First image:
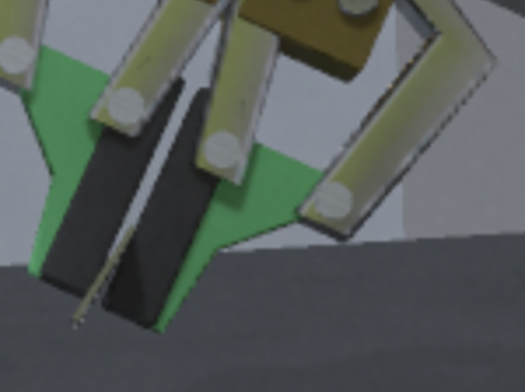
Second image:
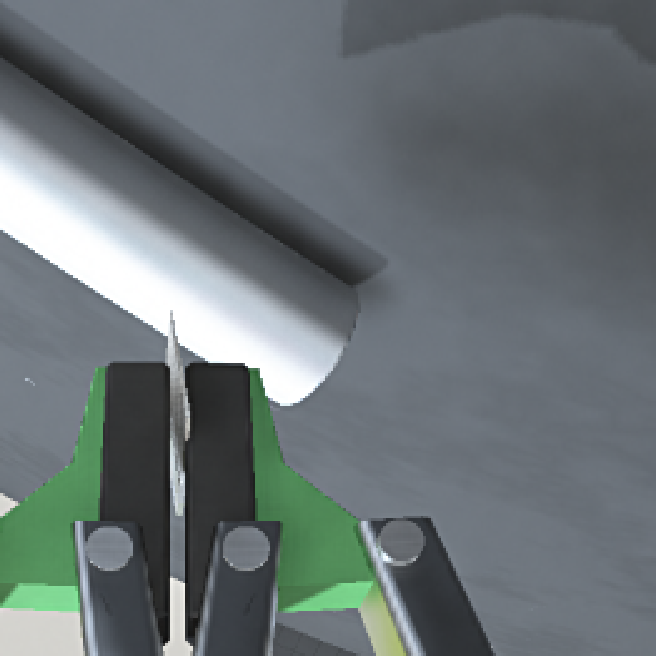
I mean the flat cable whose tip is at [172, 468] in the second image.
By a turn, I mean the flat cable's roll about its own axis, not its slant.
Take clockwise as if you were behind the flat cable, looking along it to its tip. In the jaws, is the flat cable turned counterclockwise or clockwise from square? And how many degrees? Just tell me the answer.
Counterclockwise, 8°

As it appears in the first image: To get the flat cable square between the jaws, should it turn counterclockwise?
Yes

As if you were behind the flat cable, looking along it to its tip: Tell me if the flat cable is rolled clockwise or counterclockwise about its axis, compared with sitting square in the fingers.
Counterclockwise
